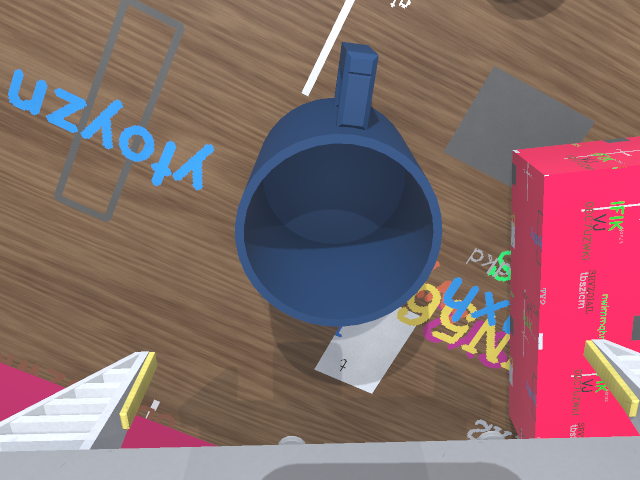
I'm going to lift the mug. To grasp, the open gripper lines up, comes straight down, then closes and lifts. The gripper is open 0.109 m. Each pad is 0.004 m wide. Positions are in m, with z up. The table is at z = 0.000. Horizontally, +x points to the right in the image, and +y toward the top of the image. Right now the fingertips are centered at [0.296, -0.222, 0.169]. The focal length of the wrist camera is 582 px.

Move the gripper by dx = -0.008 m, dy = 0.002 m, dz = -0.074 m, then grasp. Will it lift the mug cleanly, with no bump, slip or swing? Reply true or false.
false

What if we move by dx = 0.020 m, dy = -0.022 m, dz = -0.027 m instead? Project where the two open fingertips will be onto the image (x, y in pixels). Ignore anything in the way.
[251, 367] and [600, 358]

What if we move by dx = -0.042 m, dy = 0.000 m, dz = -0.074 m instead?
[94, 246] and [386, 238]
